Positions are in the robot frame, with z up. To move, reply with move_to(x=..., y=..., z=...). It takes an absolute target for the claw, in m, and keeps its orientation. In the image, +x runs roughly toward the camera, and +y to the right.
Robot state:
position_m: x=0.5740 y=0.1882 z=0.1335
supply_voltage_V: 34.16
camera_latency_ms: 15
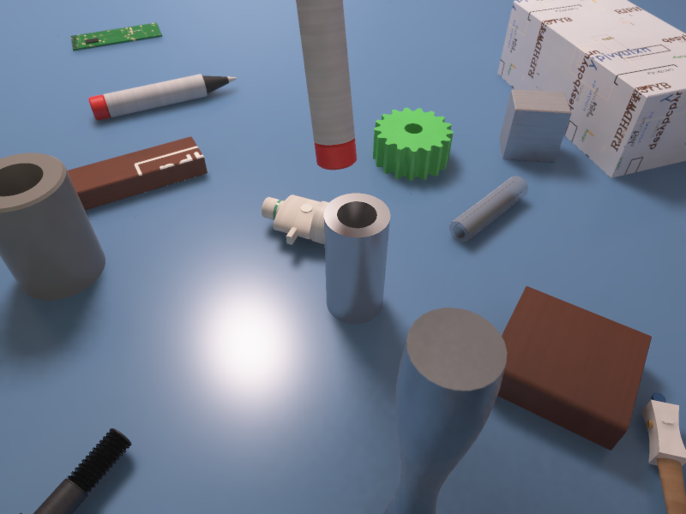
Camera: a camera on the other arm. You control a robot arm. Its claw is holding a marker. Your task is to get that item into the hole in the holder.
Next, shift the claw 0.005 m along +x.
move_to(x=0.5790, y=0.1882, z=0.1335)

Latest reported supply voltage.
34.16 V

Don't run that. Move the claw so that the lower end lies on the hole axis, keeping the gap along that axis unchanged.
move_to(x=0.5798, y=0.1957, z=0.1335)
